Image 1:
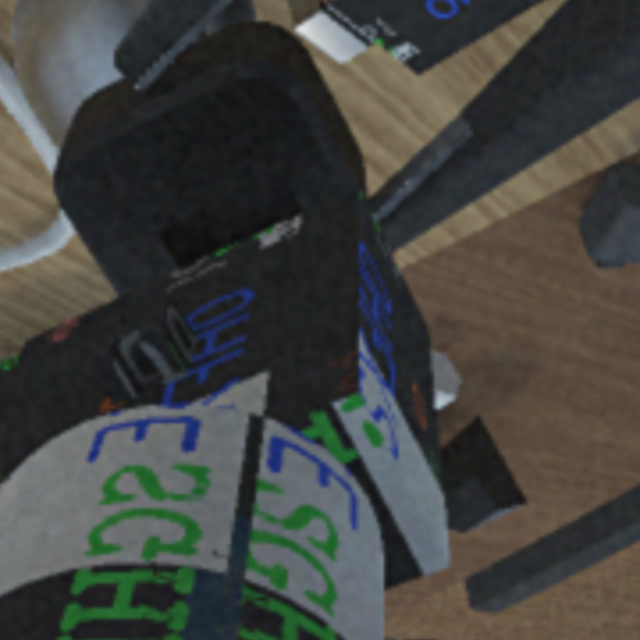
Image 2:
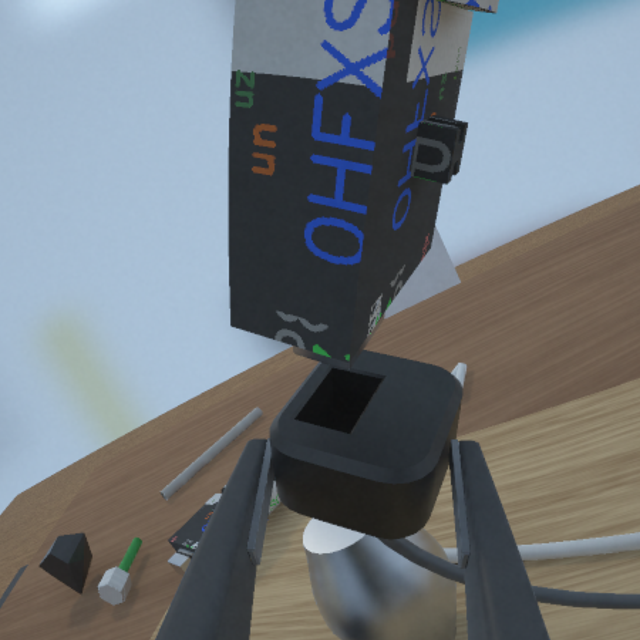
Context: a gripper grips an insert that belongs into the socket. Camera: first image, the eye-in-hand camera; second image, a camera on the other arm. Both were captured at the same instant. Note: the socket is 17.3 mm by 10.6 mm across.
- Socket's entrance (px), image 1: (238, 240)
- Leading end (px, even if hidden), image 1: (232, 289)
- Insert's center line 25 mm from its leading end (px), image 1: (212, 393)
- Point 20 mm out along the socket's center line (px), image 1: (230, 325)
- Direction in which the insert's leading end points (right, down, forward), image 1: [0.09, -0.52, 0.85]
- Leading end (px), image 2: (340, 338)
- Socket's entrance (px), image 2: (340, 396)
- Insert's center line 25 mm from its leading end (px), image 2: (354, 198)
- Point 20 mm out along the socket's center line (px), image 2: (339, 298)
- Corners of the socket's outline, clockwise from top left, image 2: (332, 365), (382, 376), (349, 431), (293, 417)
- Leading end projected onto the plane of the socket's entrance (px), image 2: (341, 396)
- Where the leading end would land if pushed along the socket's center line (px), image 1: (237, 239)

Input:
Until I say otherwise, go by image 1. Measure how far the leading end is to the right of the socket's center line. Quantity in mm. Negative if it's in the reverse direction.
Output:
-0.1

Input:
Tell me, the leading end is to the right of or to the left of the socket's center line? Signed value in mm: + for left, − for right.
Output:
0.1

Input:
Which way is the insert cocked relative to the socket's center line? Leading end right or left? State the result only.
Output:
Right

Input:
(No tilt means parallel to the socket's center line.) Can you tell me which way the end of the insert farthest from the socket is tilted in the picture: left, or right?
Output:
Left

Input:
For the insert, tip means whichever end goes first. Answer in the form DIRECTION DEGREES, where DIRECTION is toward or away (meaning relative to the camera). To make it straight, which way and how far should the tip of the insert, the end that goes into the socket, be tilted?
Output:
toward 5

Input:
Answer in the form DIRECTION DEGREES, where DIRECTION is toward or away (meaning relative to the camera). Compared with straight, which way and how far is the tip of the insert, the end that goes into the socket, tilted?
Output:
away 5
